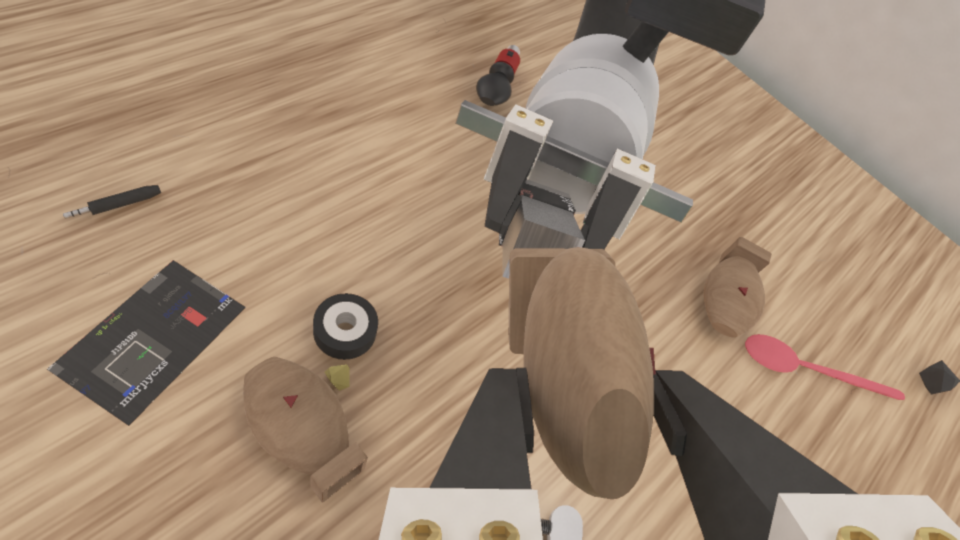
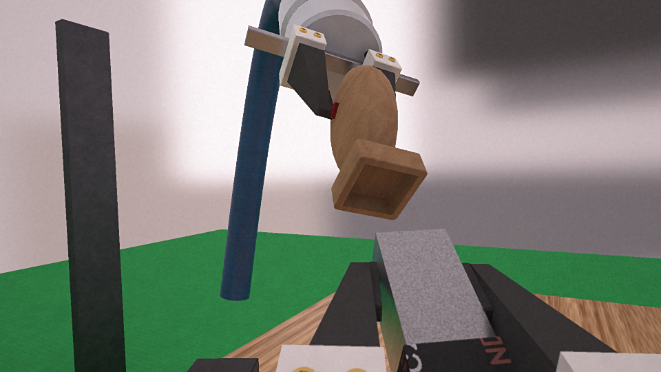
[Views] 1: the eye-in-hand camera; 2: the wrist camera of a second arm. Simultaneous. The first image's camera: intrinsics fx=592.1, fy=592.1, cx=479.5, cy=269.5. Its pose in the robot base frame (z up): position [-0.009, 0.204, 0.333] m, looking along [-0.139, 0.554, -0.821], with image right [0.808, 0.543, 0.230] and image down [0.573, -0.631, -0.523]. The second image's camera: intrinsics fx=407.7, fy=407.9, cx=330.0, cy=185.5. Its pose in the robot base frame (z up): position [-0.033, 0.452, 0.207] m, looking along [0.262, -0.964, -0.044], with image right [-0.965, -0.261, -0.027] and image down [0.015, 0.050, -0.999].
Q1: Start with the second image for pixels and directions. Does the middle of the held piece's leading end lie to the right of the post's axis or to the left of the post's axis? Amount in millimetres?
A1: 2 mm left
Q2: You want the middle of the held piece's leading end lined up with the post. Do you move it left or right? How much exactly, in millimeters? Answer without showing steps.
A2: 2 mm right
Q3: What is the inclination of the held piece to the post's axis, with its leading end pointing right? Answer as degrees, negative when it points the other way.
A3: -2
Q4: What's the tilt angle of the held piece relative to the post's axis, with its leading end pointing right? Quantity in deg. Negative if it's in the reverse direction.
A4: -2
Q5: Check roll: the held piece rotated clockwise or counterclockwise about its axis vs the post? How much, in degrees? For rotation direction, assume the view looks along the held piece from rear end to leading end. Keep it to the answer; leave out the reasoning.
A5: 19 degrees counterclockwise
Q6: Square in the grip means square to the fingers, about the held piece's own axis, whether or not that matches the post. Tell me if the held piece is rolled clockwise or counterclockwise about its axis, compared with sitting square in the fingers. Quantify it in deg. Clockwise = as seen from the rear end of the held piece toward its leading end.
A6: 0 degrees
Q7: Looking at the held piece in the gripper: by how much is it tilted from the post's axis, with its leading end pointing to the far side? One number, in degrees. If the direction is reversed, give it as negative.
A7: +5
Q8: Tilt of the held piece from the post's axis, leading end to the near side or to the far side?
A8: far side
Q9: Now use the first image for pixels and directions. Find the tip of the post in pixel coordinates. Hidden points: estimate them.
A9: (543, 258)
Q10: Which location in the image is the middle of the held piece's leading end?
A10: (557, 295)
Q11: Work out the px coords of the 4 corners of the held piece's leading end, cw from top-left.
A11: (509, 248), (608, 248), (602, 341), (507, 340)
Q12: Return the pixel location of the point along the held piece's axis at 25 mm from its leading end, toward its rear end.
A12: (569, 326)
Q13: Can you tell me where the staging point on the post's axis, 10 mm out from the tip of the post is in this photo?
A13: (545, 268)
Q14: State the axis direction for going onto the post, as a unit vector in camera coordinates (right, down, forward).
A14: [0.03, -0.34, 0.94]
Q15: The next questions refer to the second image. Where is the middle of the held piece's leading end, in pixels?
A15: (379, 191)
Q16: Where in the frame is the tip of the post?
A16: (405, 255)
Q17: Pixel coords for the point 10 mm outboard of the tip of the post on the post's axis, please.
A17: (398, 232)
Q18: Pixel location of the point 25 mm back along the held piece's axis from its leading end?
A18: (368, 148)
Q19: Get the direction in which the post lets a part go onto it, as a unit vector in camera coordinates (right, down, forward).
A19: [0.11, 0.62, -0.78]
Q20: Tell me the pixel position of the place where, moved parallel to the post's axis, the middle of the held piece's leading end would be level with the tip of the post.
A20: (400, 254)
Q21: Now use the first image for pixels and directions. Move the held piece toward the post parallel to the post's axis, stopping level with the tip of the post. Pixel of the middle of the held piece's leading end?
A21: (548, 259)
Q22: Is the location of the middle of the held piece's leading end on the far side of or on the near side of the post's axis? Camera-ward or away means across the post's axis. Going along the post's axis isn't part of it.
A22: far side
